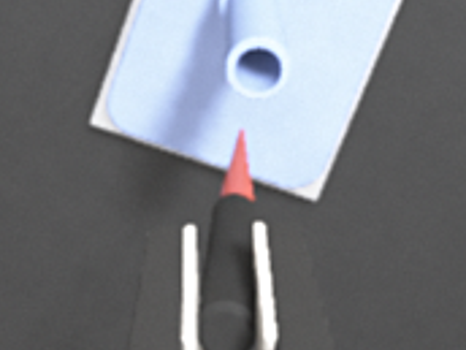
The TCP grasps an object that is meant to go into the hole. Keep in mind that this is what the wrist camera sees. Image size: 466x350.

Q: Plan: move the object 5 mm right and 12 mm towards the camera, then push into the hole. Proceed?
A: Not yet. Tilt the object's rear end 9 degrees away from the camera, pivoting on its tip. Then make that move, and push it straight in.
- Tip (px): (241, 131)
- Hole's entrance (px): (258, 69)
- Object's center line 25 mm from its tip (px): (239, 164)
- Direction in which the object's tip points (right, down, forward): [0.07, -0.06, 1.00]
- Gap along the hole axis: 9 mm
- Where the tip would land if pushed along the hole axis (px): (241, 115)
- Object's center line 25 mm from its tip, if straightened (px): (243, 182)
